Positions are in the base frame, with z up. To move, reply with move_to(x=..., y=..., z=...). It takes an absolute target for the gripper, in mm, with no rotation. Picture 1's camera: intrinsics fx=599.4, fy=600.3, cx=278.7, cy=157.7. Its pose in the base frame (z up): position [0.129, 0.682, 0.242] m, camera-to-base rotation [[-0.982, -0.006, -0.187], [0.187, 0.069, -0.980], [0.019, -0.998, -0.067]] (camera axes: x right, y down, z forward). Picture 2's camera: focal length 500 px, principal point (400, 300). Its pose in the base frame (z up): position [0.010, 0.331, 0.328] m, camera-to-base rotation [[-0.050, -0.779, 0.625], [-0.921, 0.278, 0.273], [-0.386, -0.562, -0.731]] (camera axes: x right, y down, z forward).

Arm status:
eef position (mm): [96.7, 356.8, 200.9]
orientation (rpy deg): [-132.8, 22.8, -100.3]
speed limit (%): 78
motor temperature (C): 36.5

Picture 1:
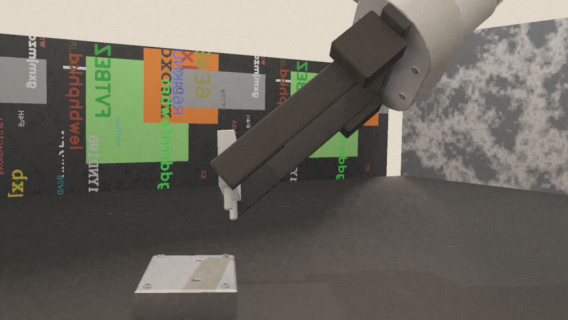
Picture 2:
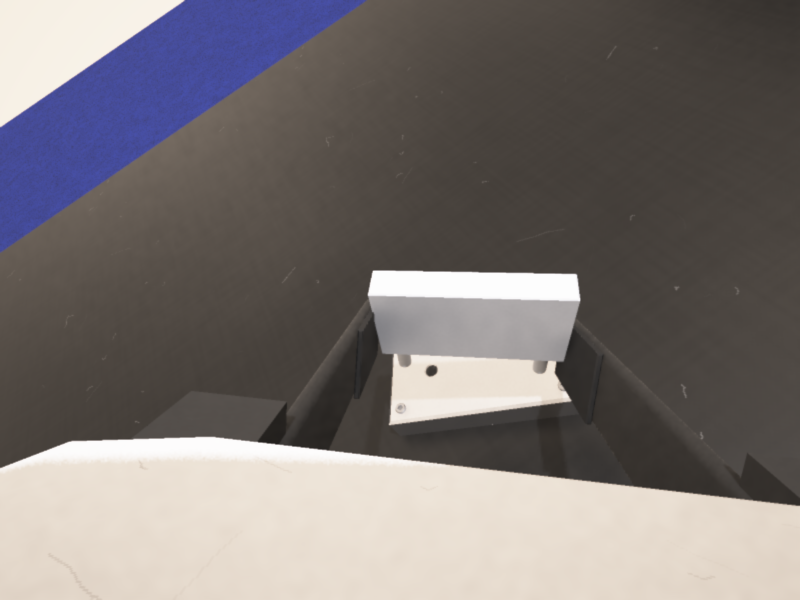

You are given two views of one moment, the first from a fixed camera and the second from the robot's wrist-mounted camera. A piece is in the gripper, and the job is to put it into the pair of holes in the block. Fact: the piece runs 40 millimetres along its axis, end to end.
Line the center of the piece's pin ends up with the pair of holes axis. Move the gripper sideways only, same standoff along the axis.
move_to(x=114.7, y=357.8, z=200.9)
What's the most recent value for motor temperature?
36.5 C
